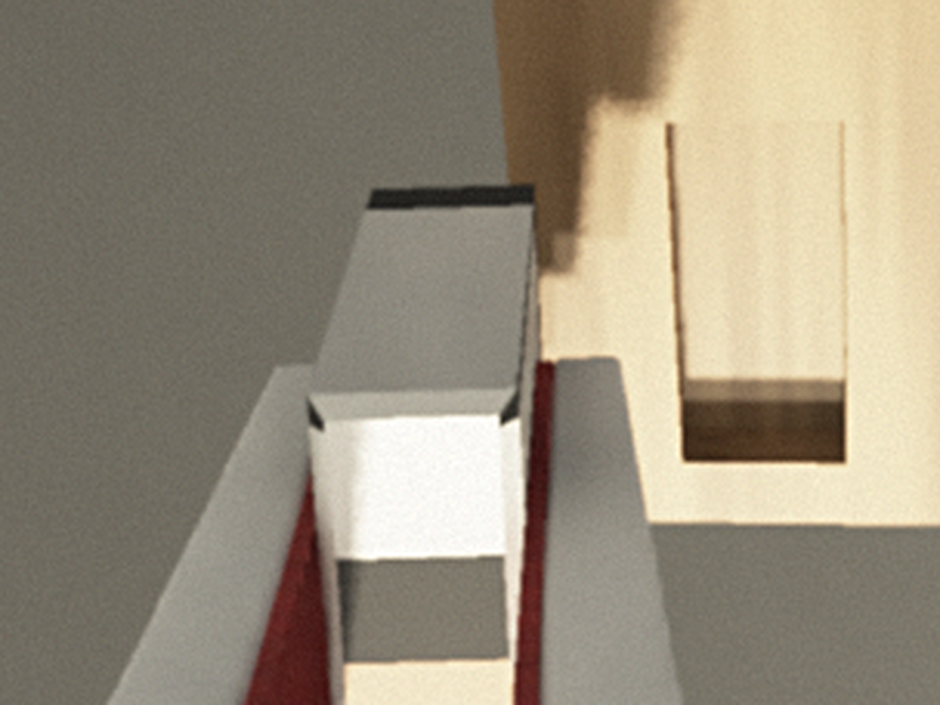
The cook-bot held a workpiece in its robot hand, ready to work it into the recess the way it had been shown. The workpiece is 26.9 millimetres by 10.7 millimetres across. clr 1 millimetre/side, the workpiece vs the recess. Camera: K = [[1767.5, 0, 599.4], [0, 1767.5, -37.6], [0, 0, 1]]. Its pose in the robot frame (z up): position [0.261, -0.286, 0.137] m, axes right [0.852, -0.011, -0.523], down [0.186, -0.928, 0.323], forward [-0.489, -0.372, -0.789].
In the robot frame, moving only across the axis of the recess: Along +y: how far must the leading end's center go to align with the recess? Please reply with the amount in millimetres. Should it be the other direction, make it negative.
-0.9

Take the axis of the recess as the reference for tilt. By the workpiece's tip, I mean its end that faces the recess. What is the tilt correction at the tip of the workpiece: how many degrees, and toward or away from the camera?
6.3° toward the camera

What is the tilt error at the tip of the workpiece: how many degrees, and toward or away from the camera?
6.3° away from the camera

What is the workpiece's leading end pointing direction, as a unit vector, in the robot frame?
[-0.52, -0.12, -0.84]

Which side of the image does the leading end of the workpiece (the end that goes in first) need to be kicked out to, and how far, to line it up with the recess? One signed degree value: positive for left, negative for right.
-4.9°

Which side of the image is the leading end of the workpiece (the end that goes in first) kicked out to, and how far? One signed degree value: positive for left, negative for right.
4.9°

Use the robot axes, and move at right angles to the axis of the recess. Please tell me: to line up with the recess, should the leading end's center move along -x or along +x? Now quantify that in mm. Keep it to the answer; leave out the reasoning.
+x, 17.8 mm

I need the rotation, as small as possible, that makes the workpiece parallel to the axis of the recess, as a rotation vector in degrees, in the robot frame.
[5, -6, -2]
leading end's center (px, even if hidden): (465, 365)
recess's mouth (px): (759, 299)
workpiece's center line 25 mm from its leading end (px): (432, 584)
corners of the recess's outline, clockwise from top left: (664, 122), (843, 120), (847, 464), (681, 463)
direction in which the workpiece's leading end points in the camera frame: [0.00, -0.26, 0.97]

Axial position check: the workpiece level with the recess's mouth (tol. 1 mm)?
no
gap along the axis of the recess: 11.7 mm
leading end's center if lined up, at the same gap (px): (756, 391)
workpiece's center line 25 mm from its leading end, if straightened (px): (389, 620)
